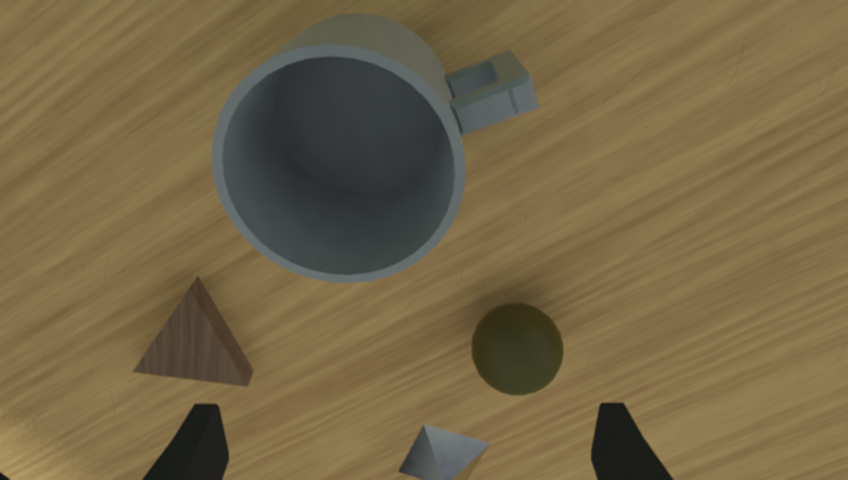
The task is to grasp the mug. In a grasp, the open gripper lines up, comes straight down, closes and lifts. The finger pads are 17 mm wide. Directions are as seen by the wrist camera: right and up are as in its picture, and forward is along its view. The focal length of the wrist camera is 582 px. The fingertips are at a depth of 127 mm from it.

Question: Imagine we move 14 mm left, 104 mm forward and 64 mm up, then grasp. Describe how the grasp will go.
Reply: A finger hits the mug on the way in.
